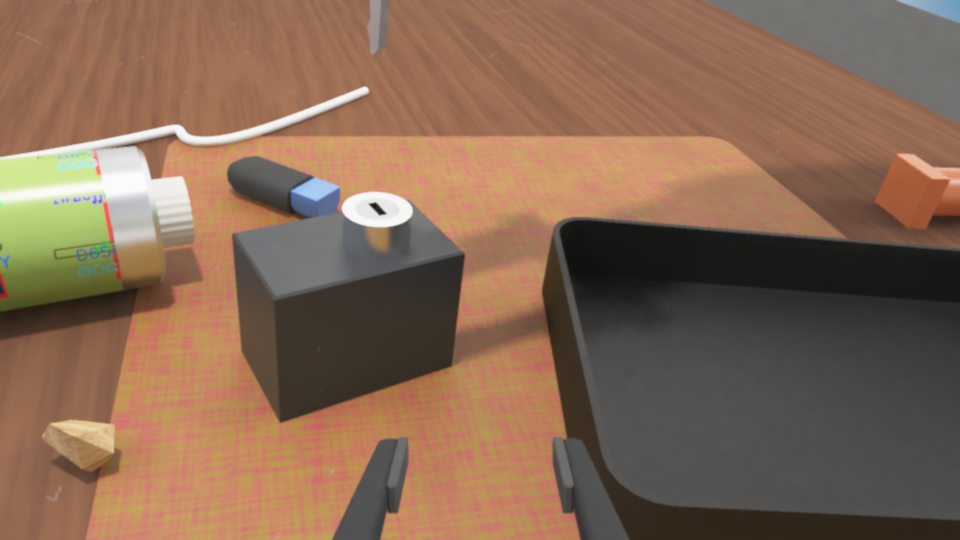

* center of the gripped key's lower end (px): (375, 53)
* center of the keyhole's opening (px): (377, 208)
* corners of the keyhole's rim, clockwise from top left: (367, 203), (376, 202), (387, 214), (379, 216)
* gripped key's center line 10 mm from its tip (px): (377, 18)
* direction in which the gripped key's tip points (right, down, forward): [-0.14, 0.81, 0.56]
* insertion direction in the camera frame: [-0.11, 0.83, 0.54]
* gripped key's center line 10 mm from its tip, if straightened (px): (376, 18)
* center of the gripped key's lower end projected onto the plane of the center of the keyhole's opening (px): (370, 191)
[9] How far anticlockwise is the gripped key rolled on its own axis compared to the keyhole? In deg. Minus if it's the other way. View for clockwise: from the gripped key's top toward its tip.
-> 0
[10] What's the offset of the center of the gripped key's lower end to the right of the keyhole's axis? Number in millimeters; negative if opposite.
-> -2.4
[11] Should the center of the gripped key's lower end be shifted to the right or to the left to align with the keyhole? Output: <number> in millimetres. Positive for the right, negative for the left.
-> 2.4
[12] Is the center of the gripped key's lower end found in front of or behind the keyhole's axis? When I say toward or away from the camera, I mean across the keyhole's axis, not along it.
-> behind
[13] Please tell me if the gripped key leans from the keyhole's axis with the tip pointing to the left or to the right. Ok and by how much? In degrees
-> left, 1°
